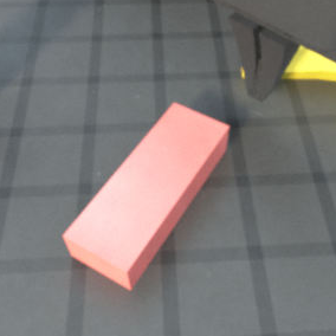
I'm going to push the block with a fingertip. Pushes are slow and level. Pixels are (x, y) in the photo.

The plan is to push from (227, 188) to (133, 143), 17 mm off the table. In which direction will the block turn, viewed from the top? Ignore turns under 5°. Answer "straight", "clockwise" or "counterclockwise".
counterclockwise

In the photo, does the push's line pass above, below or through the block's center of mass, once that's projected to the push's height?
Above it

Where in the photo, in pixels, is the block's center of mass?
(154, 187)

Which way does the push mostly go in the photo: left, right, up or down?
left
